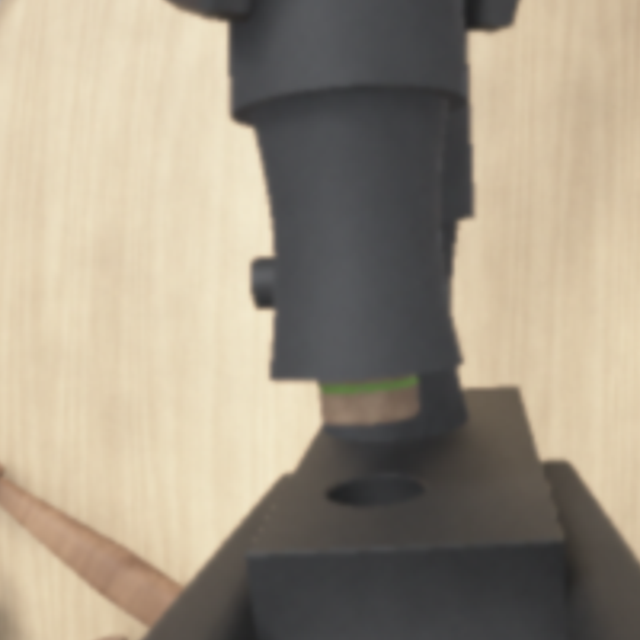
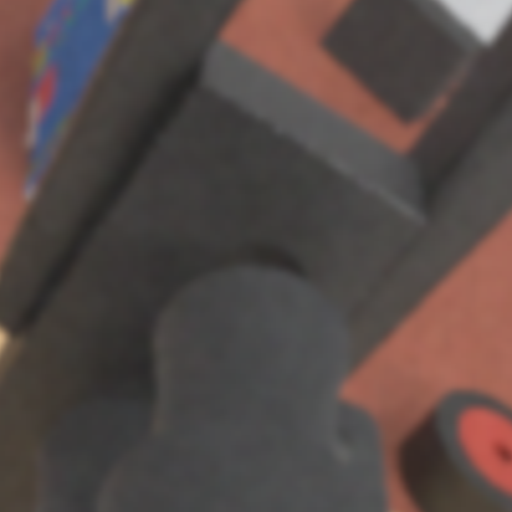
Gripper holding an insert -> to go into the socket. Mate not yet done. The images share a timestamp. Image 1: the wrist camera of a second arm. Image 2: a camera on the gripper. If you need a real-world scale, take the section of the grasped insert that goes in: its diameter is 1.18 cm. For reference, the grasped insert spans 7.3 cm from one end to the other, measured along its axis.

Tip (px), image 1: (370, 416)
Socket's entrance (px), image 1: (375, 489)
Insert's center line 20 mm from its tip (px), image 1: (357, 248)
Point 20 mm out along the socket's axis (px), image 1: (363, 326)
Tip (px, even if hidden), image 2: (255, 323)
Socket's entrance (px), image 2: (257, 287)
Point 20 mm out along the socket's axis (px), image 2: (252, 370)
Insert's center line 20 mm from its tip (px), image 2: (244, 426)
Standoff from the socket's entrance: 9 mm
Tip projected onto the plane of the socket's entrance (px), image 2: (257, 287)
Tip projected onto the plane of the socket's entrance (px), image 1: (375, 489)

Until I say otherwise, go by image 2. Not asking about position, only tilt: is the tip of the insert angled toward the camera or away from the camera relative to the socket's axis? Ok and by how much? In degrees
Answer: 5 deg toward

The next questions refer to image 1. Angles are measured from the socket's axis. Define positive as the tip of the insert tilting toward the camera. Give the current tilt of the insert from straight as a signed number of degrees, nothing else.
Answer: 5
